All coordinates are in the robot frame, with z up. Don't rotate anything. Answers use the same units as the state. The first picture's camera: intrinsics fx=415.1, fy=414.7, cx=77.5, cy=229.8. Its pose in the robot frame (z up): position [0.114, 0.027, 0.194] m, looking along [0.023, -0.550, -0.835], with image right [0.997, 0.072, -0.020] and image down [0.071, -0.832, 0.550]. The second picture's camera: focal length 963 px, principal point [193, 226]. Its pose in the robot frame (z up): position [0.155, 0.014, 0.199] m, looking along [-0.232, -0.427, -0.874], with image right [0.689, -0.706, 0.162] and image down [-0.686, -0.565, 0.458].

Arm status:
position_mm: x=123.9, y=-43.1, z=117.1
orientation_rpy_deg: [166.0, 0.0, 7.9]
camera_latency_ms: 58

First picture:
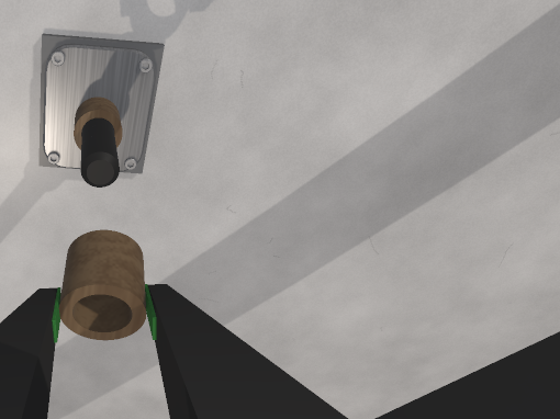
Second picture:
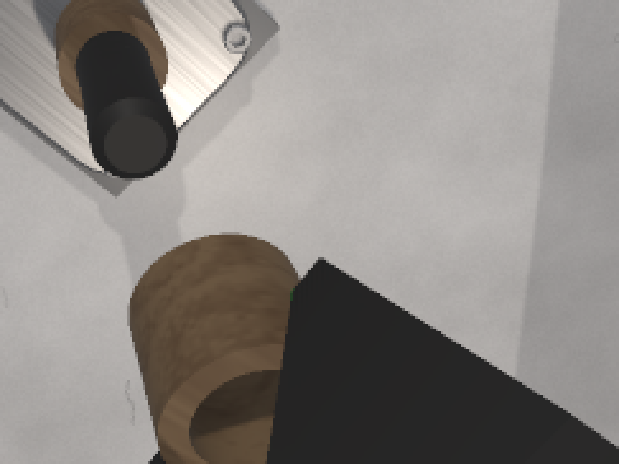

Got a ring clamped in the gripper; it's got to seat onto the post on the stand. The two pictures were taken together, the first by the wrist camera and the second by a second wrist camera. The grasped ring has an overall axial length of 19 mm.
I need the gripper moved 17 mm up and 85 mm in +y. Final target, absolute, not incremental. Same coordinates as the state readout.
x=123.9, y=41.9, z=134.1
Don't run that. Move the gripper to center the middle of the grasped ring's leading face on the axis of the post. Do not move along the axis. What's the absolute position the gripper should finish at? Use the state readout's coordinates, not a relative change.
x=123.1, y=-37.4, z=117.1
